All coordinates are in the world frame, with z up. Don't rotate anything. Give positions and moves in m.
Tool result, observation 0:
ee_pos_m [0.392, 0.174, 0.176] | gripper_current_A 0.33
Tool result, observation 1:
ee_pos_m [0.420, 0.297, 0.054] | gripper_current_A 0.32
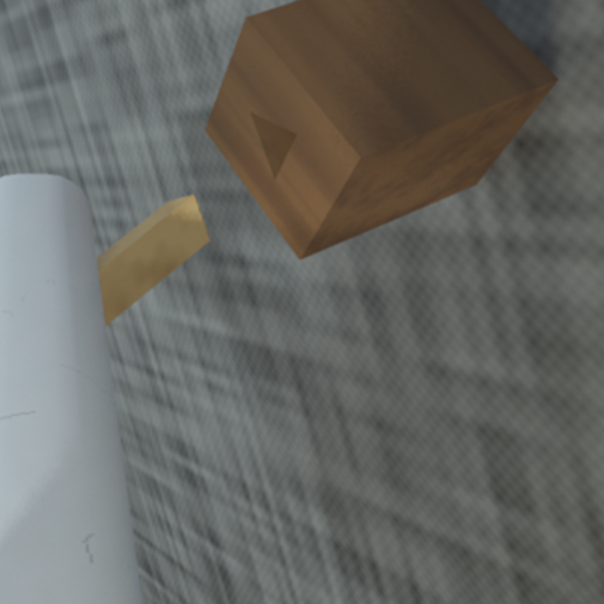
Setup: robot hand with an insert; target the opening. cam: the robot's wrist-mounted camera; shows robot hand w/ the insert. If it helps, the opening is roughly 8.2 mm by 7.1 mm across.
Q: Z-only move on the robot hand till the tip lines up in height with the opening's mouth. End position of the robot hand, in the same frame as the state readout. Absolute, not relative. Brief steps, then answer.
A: Now at [0.420, 0.297, 0.054]
Move by [0.000, 0.000, -0.005]
x: 0.420 + 0.000 = 0.420
y: 0.297 + 0.000 = 0.297
z: 0.054 - 0.005 = 0.049
Answer: [0.420, 0.297, 0.049]

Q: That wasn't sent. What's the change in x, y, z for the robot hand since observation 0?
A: [0.028, 0.123, -0.122]
